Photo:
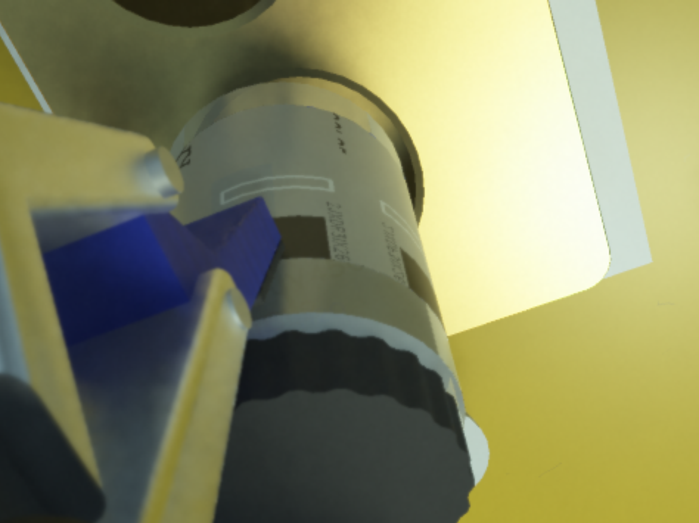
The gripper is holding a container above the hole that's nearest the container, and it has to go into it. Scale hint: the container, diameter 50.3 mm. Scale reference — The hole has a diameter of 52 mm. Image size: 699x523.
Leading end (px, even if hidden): [286, 192]
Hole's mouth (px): [306, 193]
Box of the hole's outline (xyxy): [195, 77, 415, 294]
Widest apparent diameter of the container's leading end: 219 px
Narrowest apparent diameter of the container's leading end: 192 px
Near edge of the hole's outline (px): [331, 82]
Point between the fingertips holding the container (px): [301, 413]
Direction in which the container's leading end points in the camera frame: [-0.16, -0.73, 0.67]
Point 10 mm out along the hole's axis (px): [304, 207]
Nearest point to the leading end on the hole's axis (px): [301, 224]
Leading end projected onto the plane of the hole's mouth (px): [293, 163]

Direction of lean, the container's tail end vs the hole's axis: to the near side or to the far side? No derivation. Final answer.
Far side

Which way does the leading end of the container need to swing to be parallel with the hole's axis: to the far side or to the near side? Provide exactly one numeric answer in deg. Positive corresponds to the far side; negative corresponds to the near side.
11

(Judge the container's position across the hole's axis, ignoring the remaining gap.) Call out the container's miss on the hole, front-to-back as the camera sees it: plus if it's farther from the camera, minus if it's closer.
-6 mm

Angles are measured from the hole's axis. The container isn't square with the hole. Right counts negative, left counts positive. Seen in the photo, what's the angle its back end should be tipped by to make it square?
10°

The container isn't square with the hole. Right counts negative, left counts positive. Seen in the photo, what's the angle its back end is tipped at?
-10°
